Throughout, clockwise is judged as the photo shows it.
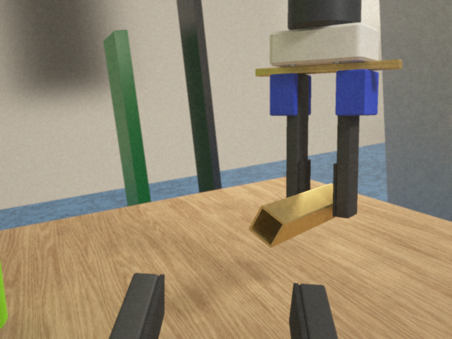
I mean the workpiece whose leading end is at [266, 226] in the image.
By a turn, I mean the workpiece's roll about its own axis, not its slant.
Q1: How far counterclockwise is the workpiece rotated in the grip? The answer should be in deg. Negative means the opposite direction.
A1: -30
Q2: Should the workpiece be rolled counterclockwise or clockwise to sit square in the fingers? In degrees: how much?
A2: counterclockwise, 30 degrees
